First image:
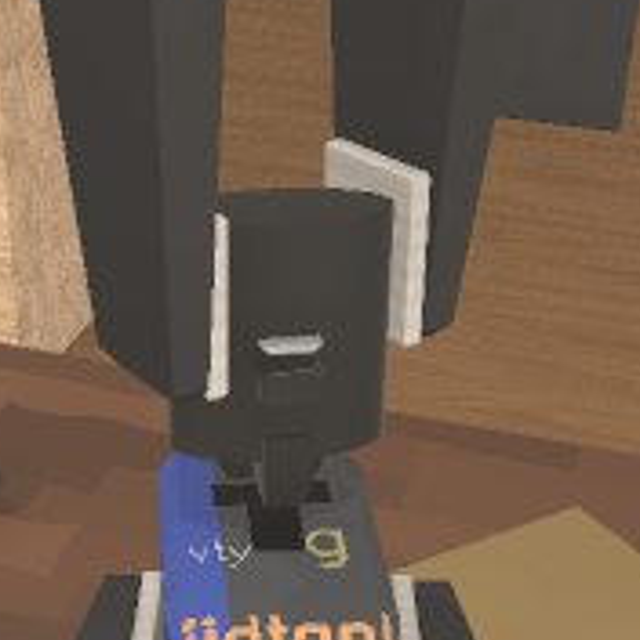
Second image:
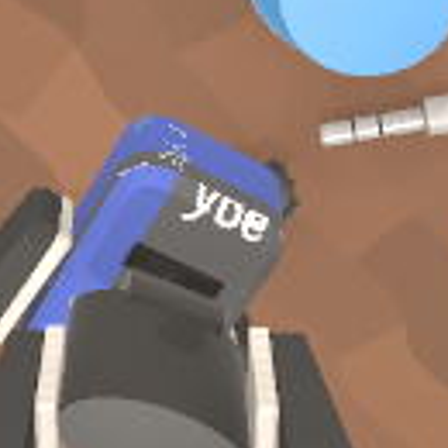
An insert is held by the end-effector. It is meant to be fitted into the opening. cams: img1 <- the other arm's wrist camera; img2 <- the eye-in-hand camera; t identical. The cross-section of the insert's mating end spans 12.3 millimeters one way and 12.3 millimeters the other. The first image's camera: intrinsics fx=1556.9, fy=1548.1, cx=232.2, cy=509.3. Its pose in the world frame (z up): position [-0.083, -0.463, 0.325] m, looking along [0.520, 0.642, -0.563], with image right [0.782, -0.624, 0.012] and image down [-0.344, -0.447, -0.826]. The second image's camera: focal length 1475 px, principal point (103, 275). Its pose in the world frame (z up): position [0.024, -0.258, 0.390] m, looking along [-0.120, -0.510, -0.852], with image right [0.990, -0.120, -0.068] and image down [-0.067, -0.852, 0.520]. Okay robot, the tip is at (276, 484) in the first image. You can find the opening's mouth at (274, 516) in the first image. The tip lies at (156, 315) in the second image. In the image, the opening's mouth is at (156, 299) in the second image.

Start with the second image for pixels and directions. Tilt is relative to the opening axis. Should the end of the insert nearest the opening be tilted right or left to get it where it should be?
right
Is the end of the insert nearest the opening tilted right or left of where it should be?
left
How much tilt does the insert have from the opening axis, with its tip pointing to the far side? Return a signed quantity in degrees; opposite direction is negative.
+5.0
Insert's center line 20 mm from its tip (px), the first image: (278, 310)
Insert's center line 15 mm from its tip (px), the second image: (156, 376)
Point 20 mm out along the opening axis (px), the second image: (149, 391)
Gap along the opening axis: 3.9 mm
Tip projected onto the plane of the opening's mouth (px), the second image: (158, 298)
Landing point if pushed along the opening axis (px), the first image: (275, 514)
